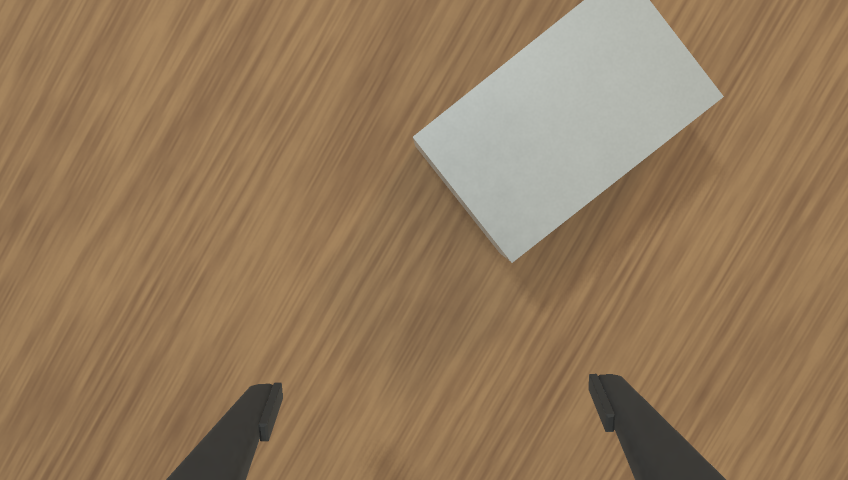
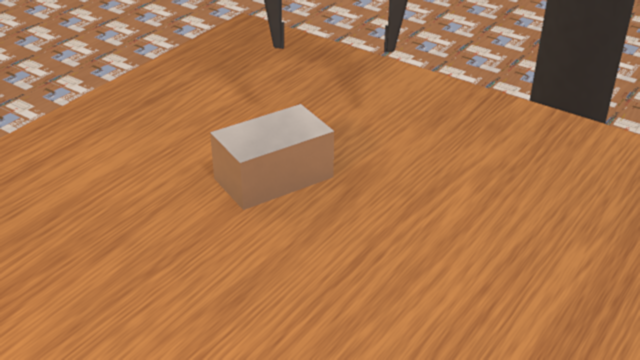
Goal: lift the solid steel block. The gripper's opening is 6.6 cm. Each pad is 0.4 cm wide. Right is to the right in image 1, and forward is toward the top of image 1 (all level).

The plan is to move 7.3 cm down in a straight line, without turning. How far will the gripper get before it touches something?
About 6.4 cm
